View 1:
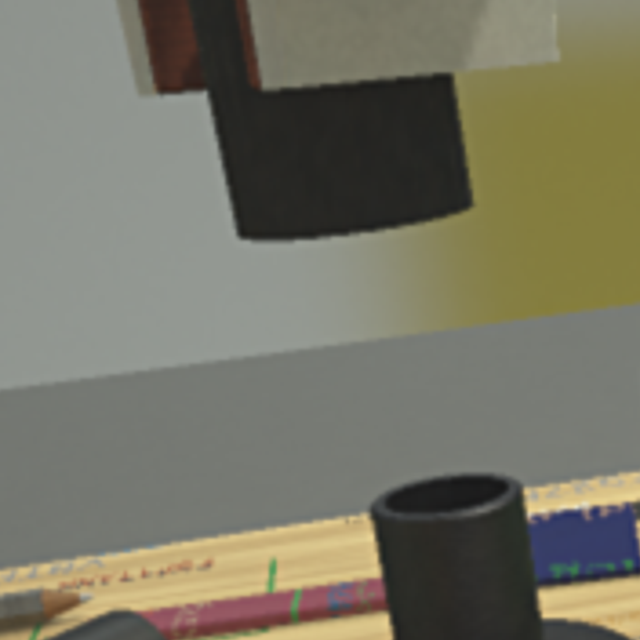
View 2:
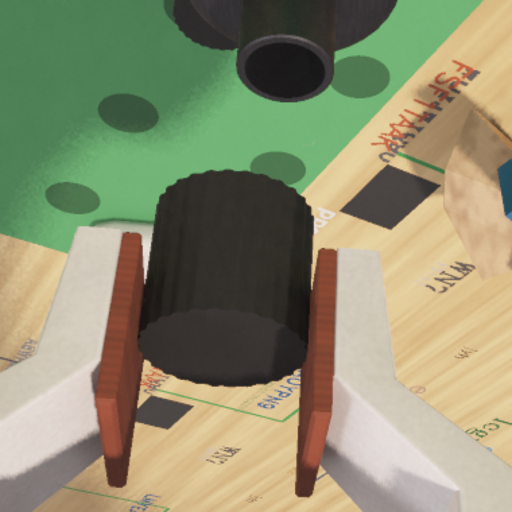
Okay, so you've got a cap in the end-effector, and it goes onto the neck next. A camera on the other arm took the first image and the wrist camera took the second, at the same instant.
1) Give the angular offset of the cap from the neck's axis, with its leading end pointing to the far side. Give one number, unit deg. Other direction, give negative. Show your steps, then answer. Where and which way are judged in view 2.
Leading end at (235, 216)
20 mm back along its center line: (223, 348)
If it were straight, that would be at (223, 347)
The difference has a component of 1.2 px to the far side
At about 3.84 px/mm, that's 1.2 / 3.84 = 0.3 mm
Its back end leans asin(0.3 / 20) = 1° that way, so its leading end points to the near side
Final answer: -1

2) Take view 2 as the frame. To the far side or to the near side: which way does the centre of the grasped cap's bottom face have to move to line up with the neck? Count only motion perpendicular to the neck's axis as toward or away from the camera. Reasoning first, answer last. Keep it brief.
View 2: leading end at (235, 216), neck at (285, 71)
View 1: leading end at (357, 220), neck at (446, 494)
Let g be the gap along the axis, d the offset away from view 2's camera, and s the offset to the right in view 2
s ≈ -5.2 mm
In view 2 it looks 19.8 mm out along the axis: 0.73 g + 0.68 d + 0.01 s = 19.8
In view 1 it looks 25.5 mm out along the axis: 0.96 g - 0.12 d - 0.25 s = 25.5
Solving: g = 25.4 mm, d = 1.9 mm
Final answer: Near side

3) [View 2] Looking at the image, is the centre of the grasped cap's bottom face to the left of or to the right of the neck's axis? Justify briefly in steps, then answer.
Leading end at (235, 216), neck at (285, 71)
Gap along the axis ≈ 25.4 mm
Pushed straight on, it lands at (249, 76)
Its miss has a component of 35.2 px left
Scale that way ≈ 6.84 px/mm
Offset = 35.2 / 6.84 = 5.1 mm
Final answer: Left
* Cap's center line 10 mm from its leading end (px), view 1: (336, 105)
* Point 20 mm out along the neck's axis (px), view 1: (412, 280)
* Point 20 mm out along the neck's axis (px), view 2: (277, 179)
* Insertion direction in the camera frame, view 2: [0.00, -0.83, 0.56]
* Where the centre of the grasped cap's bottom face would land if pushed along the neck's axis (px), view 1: (402, 490)

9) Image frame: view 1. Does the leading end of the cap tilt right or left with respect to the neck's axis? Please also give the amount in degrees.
1° right

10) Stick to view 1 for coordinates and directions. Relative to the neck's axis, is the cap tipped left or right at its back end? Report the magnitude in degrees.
1° left

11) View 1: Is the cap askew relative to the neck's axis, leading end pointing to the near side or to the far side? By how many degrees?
0°
